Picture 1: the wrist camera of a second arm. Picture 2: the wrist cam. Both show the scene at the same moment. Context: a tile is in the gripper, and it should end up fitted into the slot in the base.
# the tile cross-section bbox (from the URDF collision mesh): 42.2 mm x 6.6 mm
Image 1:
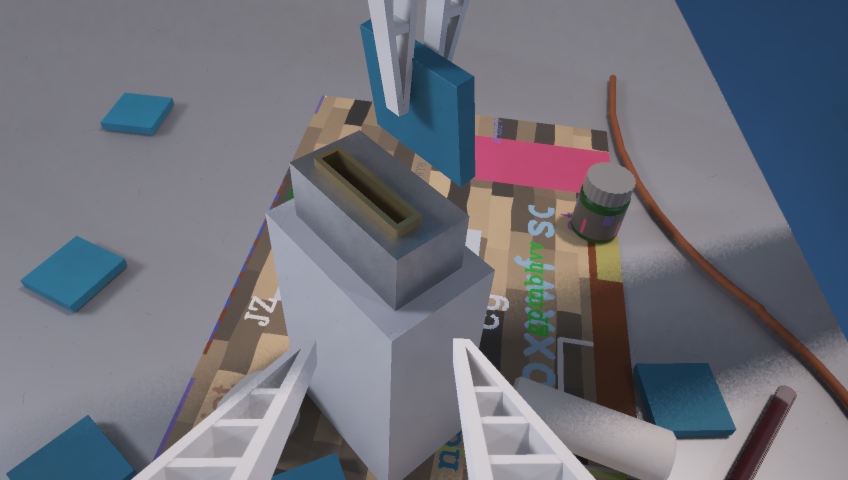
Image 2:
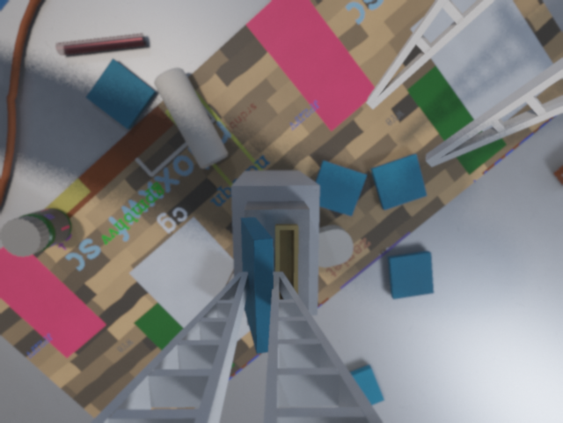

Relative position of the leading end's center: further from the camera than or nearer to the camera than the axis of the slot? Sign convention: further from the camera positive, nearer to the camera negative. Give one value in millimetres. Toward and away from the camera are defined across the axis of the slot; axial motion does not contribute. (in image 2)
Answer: -10

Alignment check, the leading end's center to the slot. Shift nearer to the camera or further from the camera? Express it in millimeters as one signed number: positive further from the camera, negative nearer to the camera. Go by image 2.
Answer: 10

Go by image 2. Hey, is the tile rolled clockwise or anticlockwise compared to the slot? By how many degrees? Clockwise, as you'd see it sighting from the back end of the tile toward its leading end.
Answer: 0°

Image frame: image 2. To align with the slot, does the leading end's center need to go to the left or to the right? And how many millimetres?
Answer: right, 18 mm

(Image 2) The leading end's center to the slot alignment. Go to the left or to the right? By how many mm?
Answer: right, 18 mm
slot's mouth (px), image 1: (365, 185)
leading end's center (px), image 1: (424, 149)
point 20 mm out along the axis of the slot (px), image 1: (364, 138)
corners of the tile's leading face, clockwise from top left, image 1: (377, 124), (391, 115), (475, 176), (460, 187)
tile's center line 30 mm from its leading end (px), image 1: (417, 79)
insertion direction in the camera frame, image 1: [-0.05, 0.69, 0.72]
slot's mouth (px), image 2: (286, 271)
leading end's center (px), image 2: (249, 262)
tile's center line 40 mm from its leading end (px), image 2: (264, 296)
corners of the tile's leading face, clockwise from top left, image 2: (240, 217), (255, 216), (257, 304), (243, 306)
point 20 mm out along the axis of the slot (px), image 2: (289, 286)
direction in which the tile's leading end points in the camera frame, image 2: [-0.22, -0.16, 0.96]
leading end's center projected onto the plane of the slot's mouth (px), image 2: (250, 254)
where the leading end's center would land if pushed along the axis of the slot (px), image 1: (422, 178)

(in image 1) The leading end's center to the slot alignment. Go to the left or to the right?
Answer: left

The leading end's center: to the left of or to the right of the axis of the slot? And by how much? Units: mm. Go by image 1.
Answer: right, 20 mm
